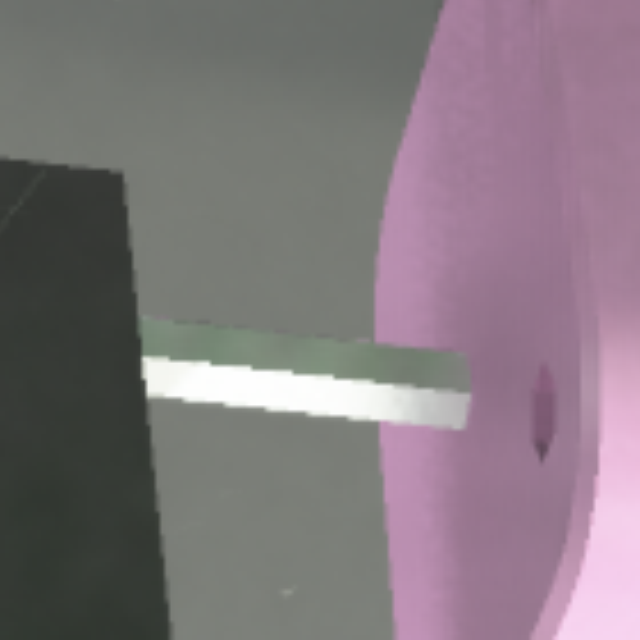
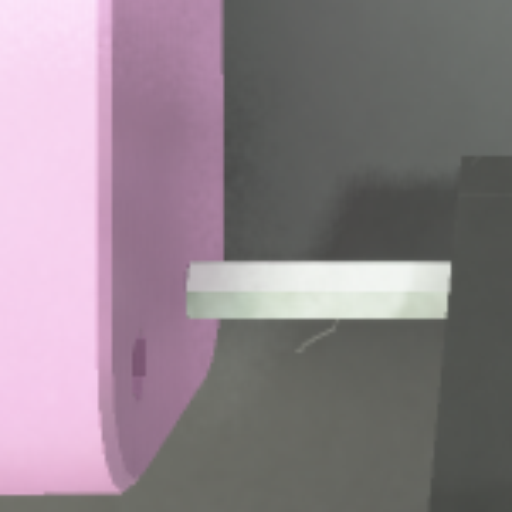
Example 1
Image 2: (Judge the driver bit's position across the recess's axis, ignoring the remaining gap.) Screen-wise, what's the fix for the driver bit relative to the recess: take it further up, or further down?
Take it further down on the screen.
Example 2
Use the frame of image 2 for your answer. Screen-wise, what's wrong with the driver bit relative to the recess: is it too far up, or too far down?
It's too far up on the screen.
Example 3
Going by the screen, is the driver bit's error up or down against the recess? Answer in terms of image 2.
The error is up on the screen.
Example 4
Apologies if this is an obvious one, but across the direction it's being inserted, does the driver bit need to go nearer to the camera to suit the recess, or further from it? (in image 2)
nearer
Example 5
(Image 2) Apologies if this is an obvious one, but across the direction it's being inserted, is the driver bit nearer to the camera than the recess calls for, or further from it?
further
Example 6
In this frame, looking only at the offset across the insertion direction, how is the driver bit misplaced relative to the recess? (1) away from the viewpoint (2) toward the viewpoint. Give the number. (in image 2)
1
